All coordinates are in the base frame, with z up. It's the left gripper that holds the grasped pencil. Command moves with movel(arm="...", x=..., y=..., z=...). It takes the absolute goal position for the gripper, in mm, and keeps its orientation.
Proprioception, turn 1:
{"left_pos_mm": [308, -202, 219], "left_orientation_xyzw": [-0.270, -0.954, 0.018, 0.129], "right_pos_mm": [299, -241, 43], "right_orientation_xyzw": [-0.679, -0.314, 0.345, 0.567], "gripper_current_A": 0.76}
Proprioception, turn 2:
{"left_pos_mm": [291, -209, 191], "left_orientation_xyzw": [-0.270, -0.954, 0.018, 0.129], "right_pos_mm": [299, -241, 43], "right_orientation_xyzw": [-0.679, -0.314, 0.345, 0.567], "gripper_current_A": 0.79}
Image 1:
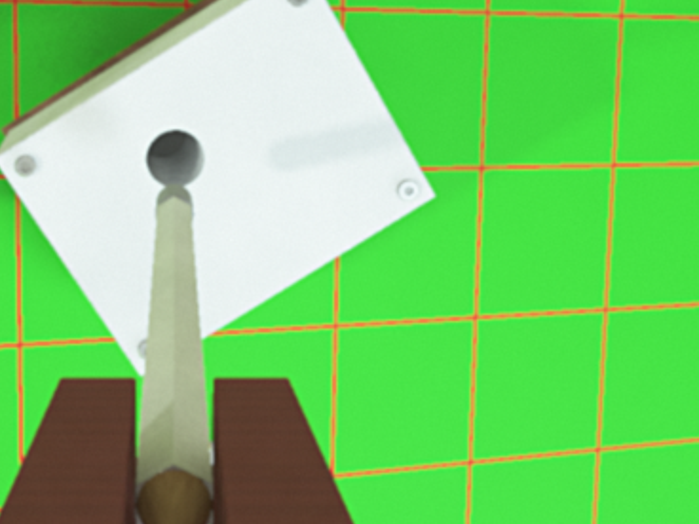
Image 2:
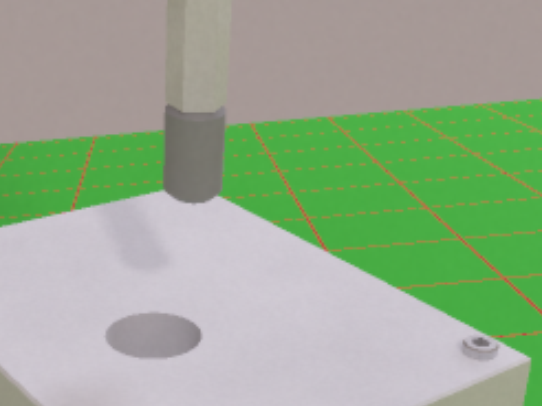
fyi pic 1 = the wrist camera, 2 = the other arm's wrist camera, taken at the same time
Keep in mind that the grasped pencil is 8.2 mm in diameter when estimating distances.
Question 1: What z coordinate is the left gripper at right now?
191 mm
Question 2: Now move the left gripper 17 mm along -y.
movel(arm="left", x=291, y=-226, z=191)
